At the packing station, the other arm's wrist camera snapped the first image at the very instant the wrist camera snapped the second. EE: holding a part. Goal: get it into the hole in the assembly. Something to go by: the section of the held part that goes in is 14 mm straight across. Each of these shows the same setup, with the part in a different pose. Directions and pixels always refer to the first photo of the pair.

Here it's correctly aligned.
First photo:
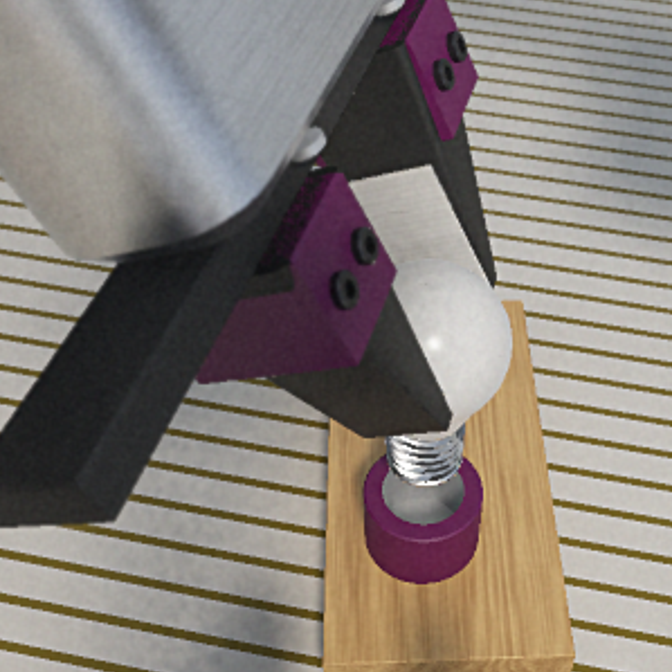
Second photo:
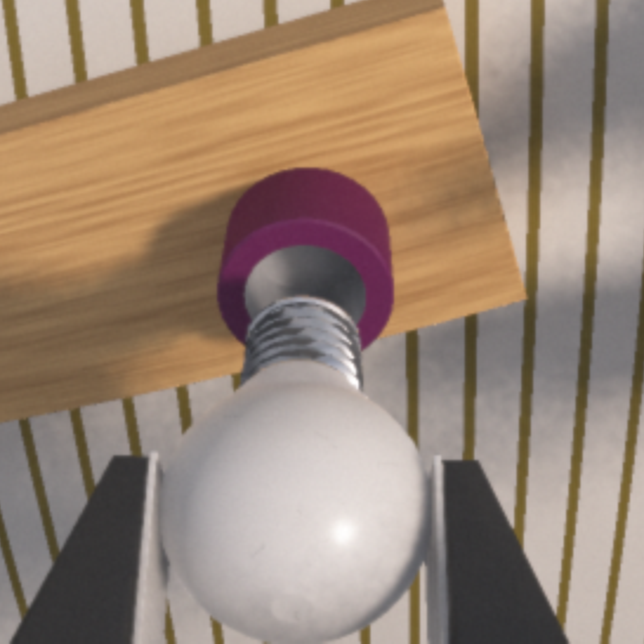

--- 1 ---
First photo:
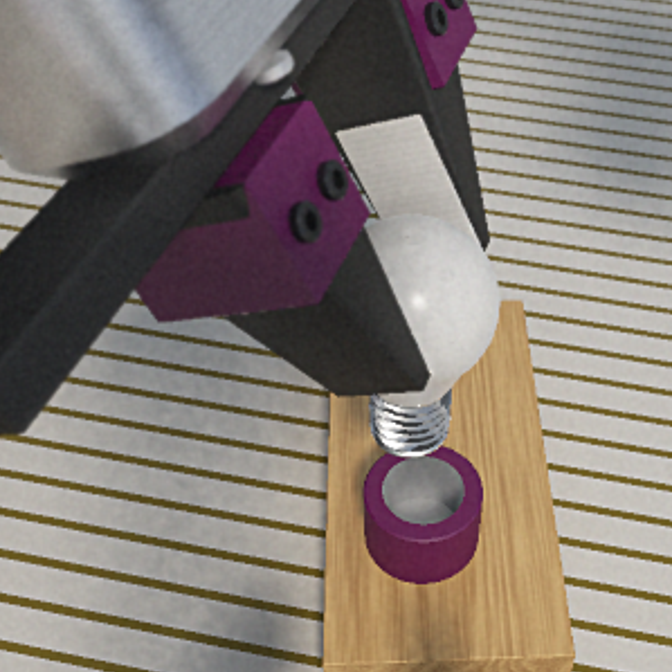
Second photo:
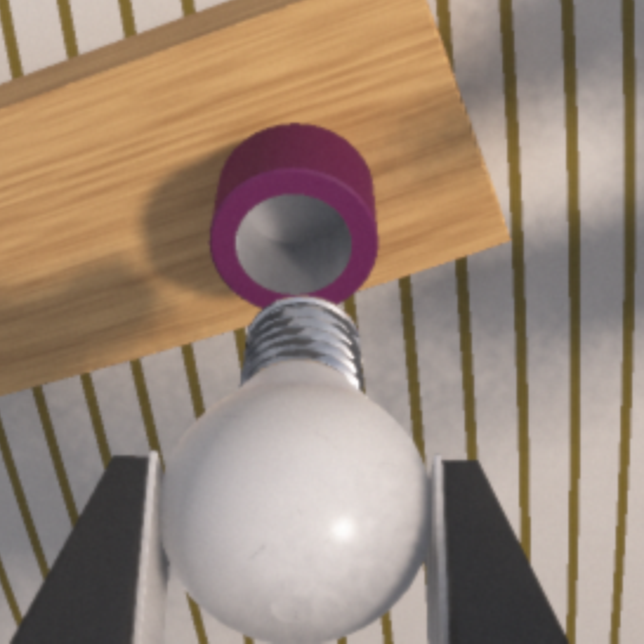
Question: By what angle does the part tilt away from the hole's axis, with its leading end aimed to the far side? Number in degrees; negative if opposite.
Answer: -1

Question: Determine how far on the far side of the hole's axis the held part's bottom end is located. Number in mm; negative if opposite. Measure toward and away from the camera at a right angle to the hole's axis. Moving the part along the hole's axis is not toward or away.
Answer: -0.7
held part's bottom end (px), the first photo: [409, 428]
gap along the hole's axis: 19.3 mm

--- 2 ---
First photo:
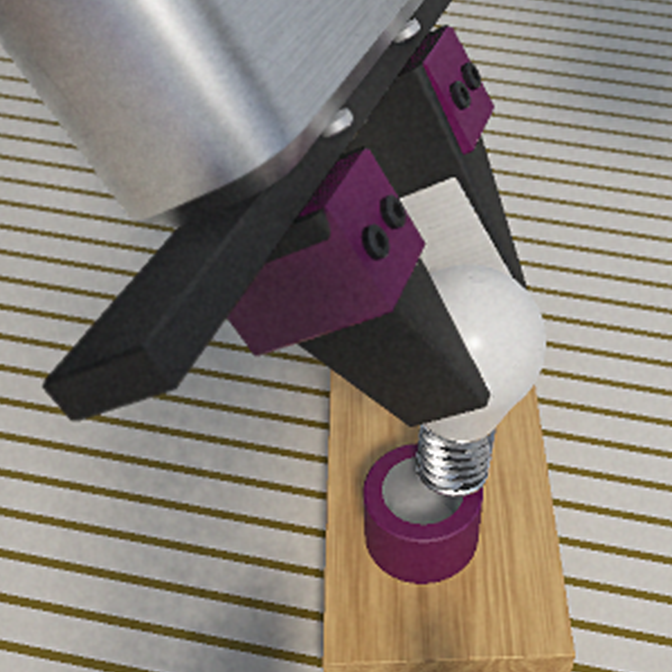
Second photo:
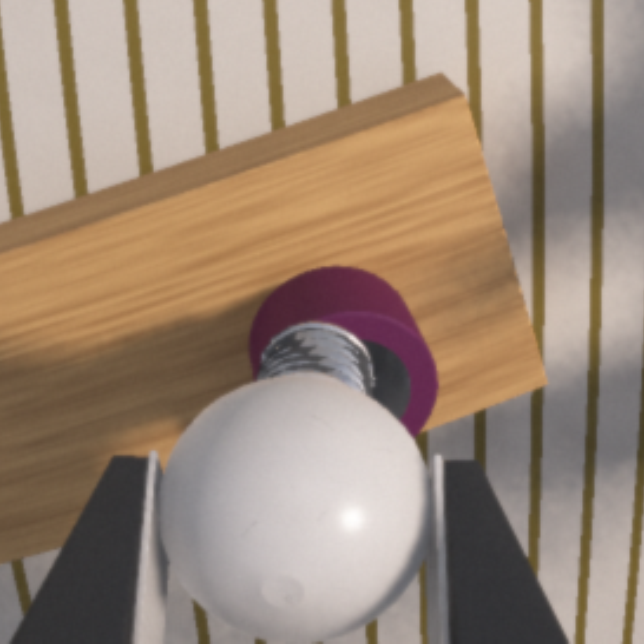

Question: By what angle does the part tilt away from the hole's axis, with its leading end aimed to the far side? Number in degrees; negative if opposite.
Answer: -11

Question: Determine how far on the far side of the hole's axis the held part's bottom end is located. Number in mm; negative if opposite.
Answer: 3.2
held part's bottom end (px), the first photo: [452, 472]
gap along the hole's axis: 1.4 mm

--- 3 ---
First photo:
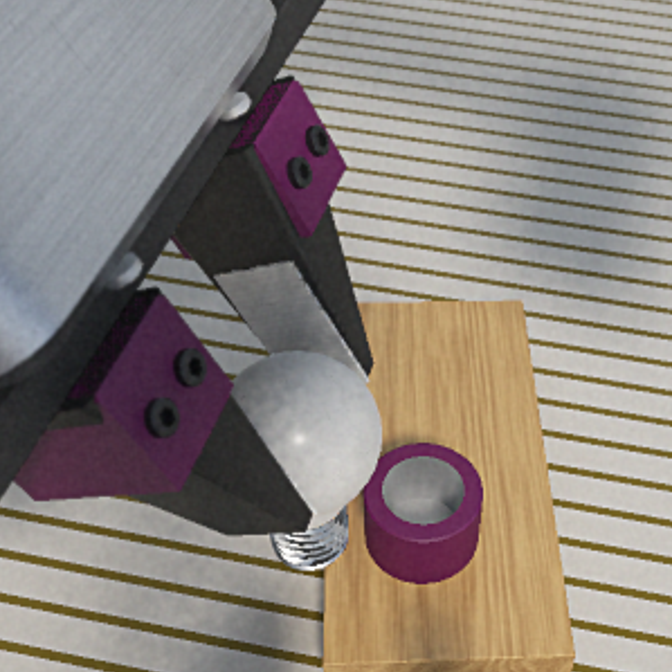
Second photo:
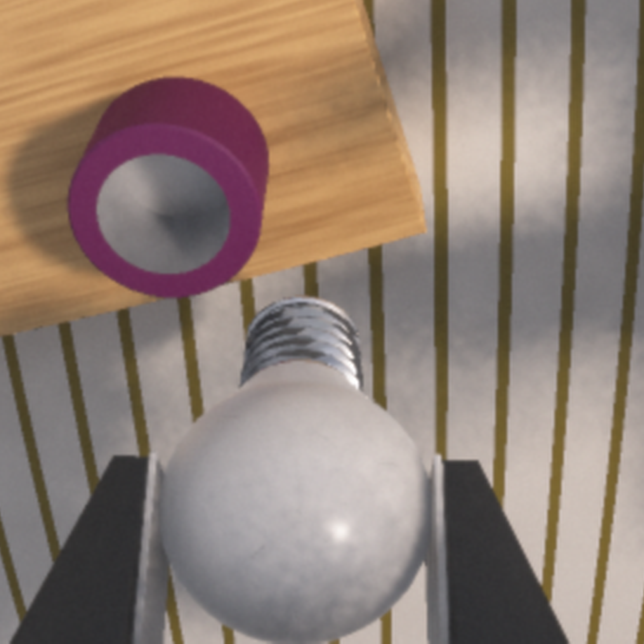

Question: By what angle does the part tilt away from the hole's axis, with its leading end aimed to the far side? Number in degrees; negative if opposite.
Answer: 0

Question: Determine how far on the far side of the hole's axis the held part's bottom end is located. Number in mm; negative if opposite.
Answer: -9.7
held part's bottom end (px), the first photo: [310, 538]
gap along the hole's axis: 0.2 mm
